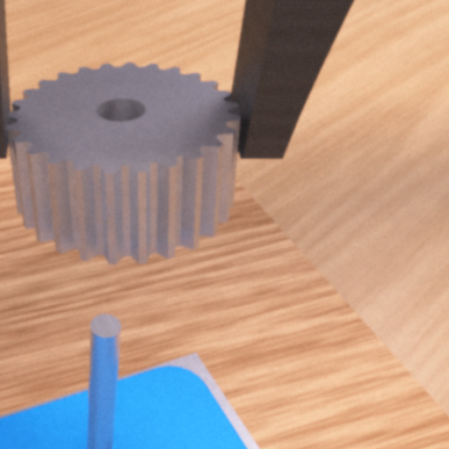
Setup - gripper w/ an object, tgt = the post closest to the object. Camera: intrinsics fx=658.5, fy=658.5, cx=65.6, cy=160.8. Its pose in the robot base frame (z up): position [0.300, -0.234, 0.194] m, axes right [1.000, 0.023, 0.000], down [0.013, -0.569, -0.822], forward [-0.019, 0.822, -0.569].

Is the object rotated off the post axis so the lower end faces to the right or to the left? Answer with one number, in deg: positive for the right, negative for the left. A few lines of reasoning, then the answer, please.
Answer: Lower end at (123, 193)
10 mm back along its center line: (122, 147)
If it were straight, that would be at (126, 148)
The difference has a component of 4.1 px to the left
At about 5.67 px/mm, that's 4.1 / 5.67 = 0.7 mm
Its top leans asin(0.7 / 10) = 4° that way, so its lower end points to the right
Final answer: 4

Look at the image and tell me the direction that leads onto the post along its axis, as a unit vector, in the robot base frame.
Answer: [0.00, 0.00, -1.00]

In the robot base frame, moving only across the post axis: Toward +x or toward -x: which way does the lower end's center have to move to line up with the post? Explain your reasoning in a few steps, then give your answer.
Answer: Move to the right ≈ -2.1 mm, along [1.00, -0.08, 0.00]
Move away from the viewer ≈ 4.8 mm, along [0.08, 1.00, 0.00]
x: -2.1 × 1.0 + 4.8 × 0.08 = -1.7 mm
Final answer: -x

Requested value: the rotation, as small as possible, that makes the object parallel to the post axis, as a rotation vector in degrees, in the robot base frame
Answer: [3, 4, 0]

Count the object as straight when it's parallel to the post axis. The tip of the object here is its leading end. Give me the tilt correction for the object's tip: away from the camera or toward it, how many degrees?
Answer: Away from the camera, 2°

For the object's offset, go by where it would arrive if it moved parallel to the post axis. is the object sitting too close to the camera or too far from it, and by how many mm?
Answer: too close to the camera, 4.8 mm

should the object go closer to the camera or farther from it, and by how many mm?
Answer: farther from the camera, 4.8 mm
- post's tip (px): (105, 325)
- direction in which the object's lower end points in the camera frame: [0.07, 0.85, 0.53]
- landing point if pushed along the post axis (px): (114, 343)
